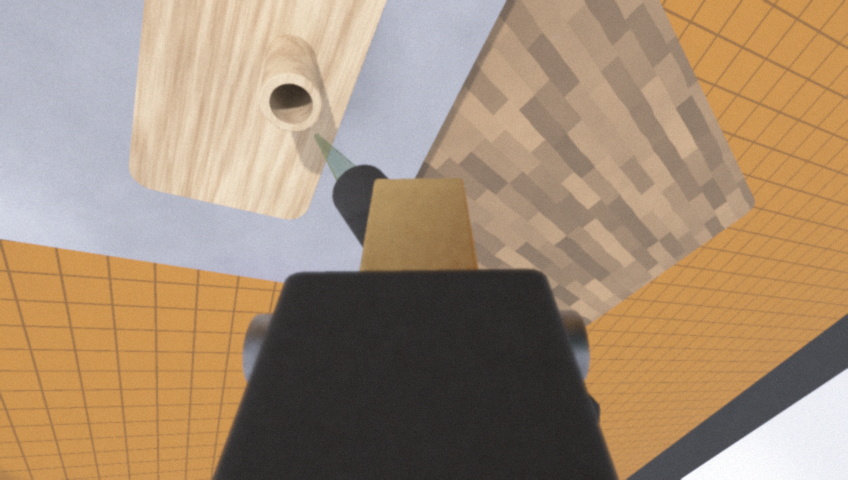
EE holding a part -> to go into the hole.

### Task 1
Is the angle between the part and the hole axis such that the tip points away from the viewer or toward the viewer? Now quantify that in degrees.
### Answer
Away, 5°
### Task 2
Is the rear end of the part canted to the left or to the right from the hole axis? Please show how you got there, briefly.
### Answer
Tip at [316, 136]
30 mm back along its center line: [356, 186]
If it were straight, that would be at [322, 198]
The difference has a component of 34.3 px to the right
At about 4.63 px/mm, that's 34.3 / 4.63 = 7.4 mm
Its rear end leans asin(7.4 / 30) = 14° that way, so its tip points to the left
=> Right
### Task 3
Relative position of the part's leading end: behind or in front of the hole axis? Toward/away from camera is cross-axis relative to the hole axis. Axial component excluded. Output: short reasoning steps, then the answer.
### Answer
Tip at [316, 136], hole at [291, 104]
Gap along the axis ≈ 6.7 mm
Pushed straight in, it lands at [315, 125]
Its miss has a component of 20.3 px away from the viewer
Scale that way ≈ 3.46 px/mm
Offset = 20.3 / 3.46 = 5.9 mm
=> Behind
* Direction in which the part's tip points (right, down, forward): [-0.47, -0.54, 0.70]
